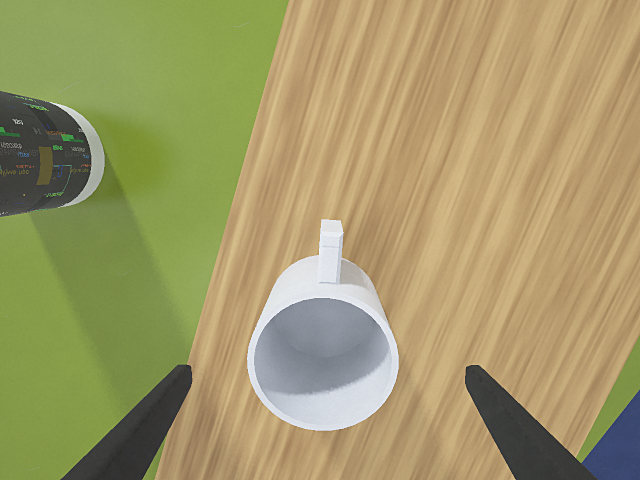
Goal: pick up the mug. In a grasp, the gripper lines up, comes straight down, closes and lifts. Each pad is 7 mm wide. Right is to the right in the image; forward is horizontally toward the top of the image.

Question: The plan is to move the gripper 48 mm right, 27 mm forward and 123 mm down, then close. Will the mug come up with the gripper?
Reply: No.

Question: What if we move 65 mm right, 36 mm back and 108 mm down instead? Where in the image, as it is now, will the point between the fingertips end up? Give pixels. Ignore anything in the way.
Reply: (439, 334)

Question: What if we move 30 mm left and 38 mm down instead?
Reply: (250, 322)

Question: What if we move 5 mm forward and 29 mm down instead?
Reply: (327, 320)
